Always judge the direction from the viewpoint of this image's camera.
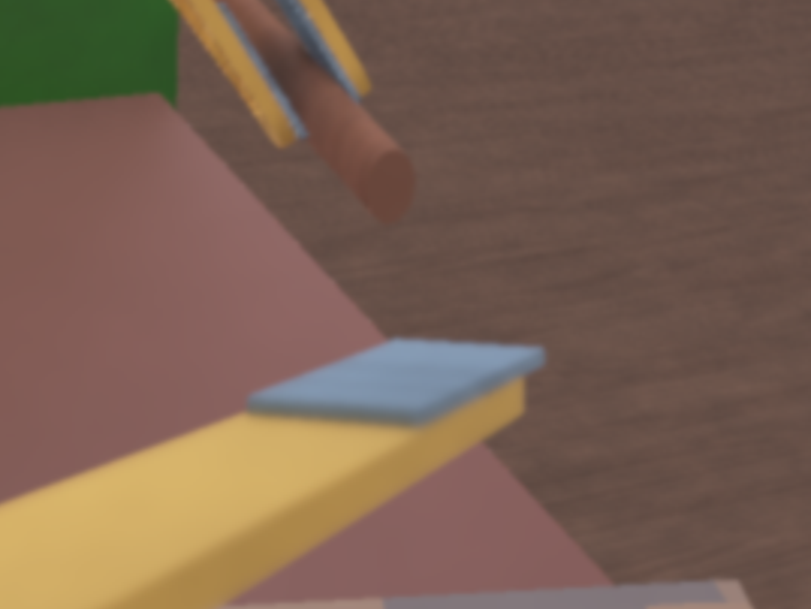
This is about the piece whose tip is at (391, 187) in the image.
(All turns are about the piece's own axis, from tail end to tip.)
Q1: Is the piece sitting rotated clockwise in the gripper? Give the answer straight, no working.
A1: yes
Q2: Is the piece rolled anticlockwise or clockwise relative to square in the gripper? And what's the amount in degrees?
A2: clockwise, 17 degrees
